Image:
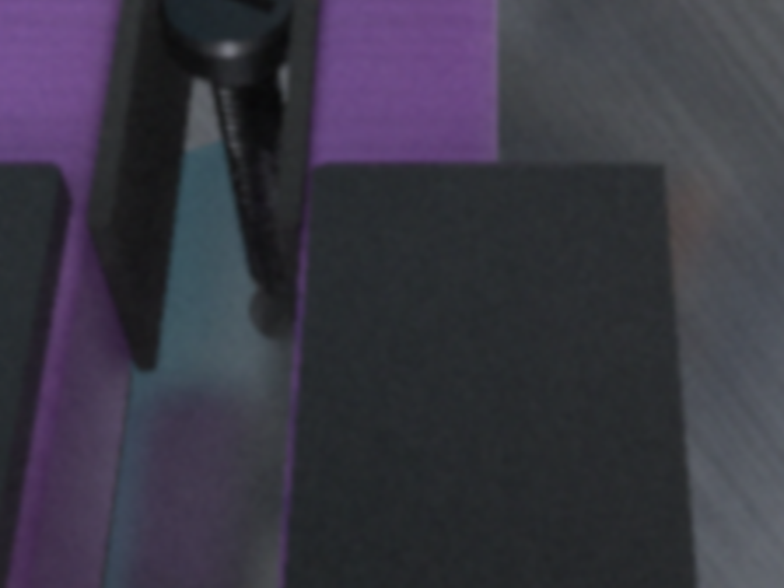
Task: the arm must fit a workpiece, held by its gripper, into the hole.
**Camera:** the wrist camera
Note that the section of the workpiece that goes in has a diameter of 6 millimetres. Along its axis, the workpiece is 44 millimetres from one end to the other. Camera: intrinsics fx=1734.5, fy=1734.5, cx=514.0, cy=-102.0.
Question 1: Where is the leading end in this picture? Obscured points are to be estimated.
(278, 269)
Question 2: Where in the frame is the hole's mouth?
(285, 307)
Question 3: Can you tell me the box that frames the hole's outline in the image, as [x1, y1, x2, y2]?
[248, 274, 322, 341]
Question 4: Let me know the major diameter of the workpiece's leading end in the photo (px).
60
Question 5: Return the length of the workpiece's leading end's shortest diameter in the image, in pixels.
52
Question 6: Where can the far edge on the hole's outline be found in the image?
(279, 275)
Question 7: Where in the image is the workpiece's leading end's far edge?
(274, 244)
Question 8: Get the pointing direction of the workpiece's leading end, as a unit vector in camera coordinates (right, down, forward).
[-0.02, 0.65, 0.76]
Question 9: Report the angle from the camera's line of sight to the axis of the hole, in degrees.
28
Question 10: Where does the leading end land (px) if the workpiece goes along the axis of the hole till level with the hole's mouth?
(285, 307)
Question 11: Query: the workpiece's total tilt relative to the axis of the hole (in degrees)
0
